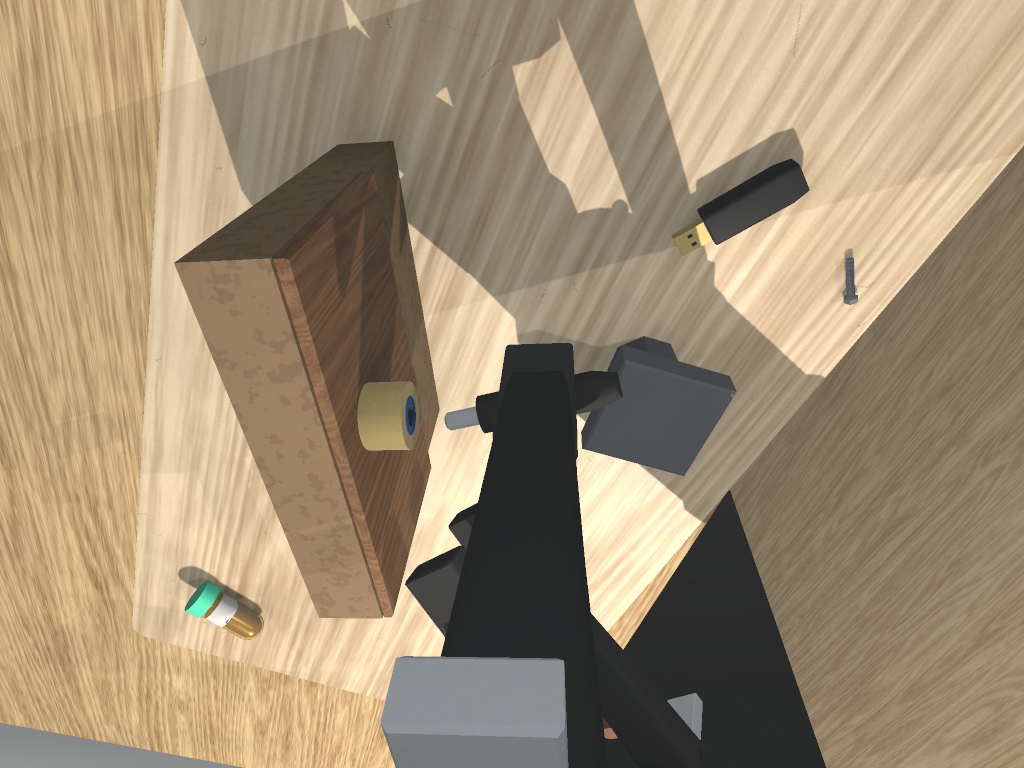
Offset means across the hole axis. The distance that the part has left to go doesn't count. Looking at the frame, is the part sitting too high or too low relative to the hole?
Too low
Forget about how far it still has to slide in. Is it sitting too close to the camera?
No
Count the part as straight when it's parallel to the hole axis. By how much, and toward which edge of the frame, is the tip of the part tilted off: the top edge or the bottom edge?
10° toward the bottom edge
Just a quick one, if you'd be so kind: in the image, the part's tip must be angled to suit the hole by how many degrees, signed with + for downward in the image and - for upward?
-10°
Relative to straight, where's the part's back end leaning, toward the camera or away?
It's leaning toward the camera.
